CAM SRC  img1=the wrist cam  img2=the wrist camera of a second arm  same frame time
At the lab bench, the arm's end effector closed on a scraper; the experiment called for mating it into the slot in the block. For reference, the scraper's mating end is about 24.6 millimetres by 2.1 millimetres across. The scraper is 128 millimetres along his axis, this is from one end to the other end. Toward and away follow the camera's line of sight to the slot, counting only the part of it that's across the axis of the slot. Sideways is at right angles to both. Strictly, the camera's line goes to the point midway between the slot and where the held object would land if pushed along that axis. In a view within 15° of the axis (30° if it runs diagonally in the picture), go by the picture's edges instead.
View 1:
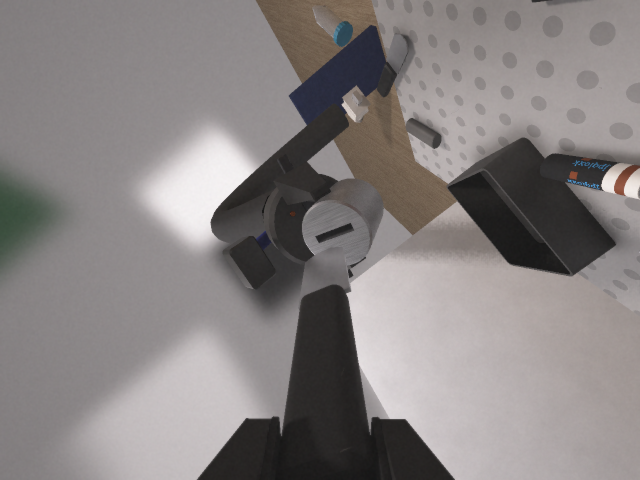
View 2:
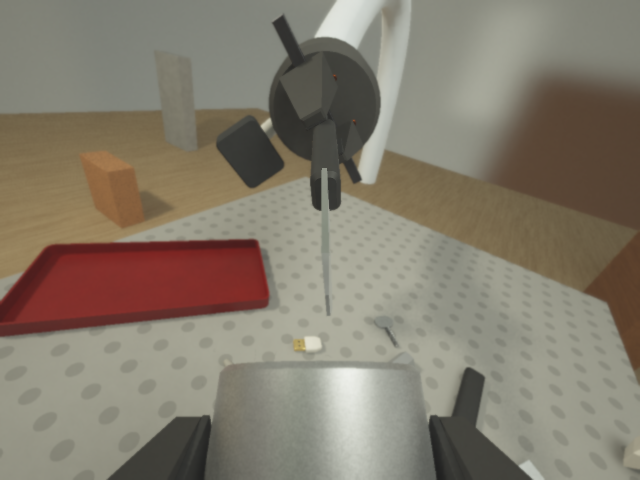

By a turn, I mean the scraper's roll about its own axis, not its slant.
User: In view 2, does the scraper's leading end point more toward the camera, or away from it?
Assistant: Toward
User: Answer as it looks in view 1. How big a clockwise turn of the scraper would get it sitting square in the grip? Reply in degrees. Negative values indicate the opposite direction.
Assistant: 24.2
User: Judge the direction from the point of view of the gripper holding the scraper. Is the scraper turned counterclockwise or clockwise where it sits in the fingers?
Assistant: Counterclockwise
